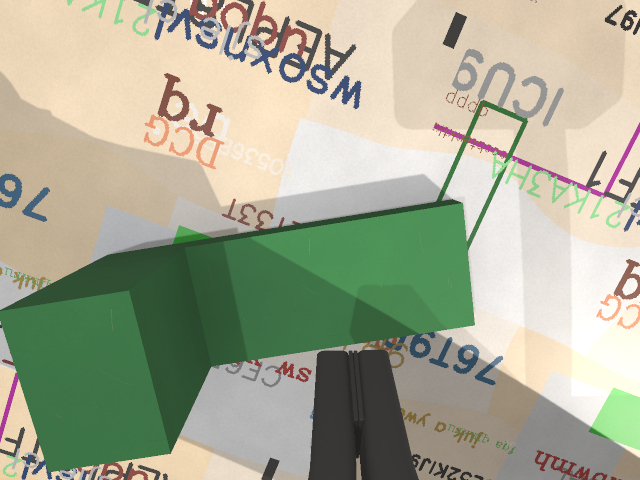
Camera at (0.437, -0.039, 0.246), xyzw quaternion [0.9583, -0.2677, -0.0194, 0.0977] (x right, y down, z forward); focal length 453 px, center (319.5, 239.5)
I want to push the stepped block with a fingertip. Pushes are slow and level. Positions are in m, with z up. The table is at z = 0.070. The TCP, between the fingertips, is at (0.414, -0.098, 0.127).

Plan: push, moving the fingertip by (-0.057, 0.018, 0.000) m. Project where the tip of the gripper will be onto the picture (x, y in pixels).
(148, 418)

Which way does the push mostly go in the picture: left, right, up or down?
left

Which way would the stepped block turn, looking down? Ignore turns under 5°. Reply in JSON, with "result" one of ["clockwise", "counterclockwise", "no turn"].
{"result": "clockwise"}
